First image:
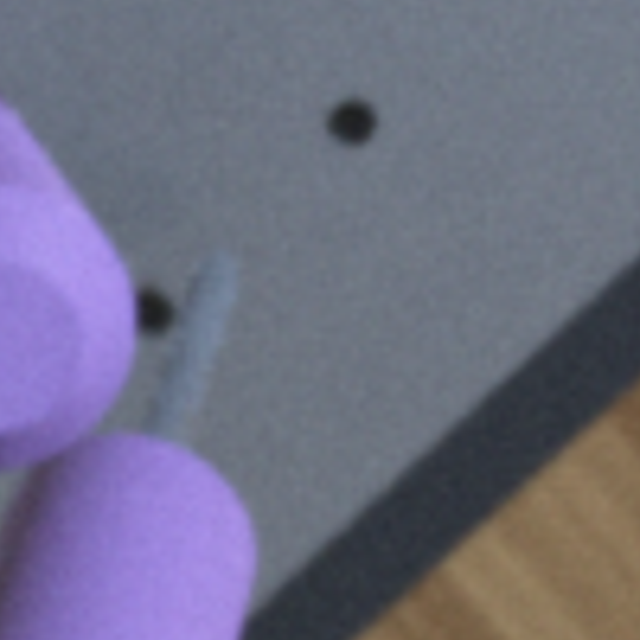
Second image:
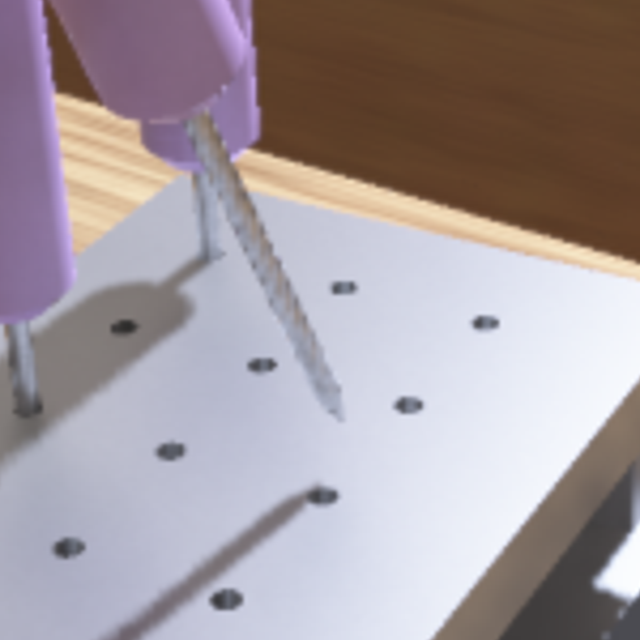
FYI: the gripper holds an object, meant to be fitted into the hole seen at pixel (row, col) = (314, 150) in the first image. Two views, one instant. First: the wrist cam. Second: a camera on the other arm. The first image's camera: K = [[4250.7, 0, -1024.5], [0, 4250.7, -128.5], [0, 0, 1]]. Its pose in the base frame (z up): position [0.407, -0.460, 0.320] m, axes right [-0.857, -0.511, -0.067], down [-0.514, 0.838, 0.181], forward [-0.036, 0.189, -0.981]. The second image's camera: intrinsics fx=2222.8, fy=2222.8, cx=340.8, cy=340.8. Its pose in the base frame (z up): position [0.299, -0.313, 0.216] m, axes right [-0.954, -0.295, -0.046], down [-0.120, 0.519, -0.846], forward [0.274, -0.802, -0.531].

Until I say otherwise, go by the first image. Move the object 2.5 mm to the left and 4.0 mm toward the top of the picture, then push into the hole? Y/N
No. That move goes the wrong way. Swing the object's back end 18 degrees to the right and 6 degrees toward the top of the picture, pivoting on its tip. Shift the object 2.5 mm to the left and 4.0 mm toward the bottom of the picture. Then push it straight in.
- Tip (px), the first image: [224, 252]
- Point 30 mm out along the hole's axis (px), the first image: [302, 525]
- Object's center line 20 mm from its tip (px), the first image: [169, 421]
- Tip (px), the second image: [341, 421]
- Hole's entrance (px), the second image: [323, 496]
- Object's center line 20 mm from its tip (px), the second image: [244, 218]
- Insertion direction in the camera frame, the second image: [0.05, 0.85, 0.53]
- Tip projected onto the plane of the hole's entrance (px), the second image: [343, 459]
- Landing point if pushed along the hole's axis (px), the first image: [208, 233]
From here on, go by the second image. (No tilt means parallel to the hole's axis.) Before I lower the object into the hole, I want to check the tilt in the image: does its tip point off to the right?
Yes
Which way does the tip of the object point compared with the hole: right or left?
Right
